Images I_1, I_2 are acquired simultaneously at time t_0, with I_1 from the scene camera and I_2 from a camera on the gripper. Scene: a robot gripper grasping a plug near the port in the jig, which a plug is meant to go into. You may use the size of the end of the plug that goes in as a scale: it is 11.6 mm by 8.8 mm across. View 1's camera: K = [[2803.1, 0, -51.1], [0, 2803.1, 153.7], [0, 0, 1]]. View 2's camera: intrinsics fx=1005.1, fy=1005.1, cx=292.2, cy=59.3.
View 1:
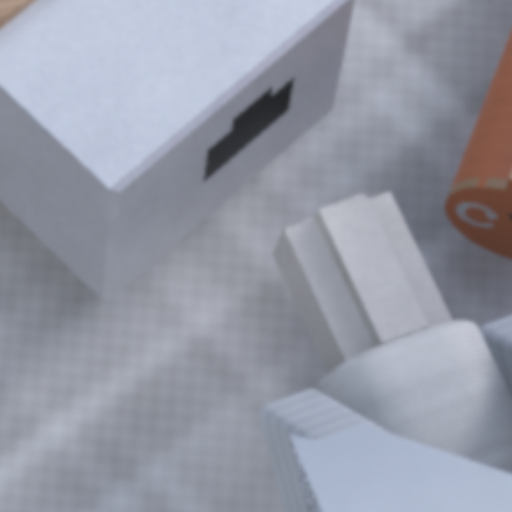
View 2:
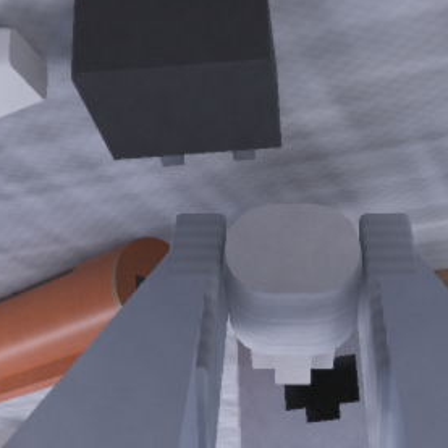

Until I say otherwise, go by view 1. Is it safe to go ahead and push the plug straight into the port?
No. Swing the plug's rear end 21° toward the top of the picture and 3° away from the viewer, pivoting on its tip. Roll it 3° anticlockwise, as seen from its rear end. Move the plug 1 mm toward the top of the picture and 3 mm toward the viewer. Then guide it straight in.
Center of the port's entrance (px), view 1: (248, 129)
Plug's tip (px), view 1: (330, 220)
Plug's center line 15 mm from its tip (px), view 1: (393, 355)
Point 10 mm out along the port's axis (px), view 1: (320, 195)
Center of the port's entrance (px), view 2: (320, 382)
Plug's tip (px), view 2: (292, 346)
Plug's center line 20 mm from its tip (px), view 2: (292, 298)
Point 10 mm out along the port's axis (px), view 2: (298, 372)
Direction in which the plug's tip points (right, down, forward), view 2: [0.00, 0.55, 0.83]
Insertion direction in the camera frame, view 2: [0.35, 0.42, 0.84]
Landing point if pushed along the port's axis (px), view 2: (318, 360)
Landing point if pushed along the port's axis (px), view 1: (247, 145)
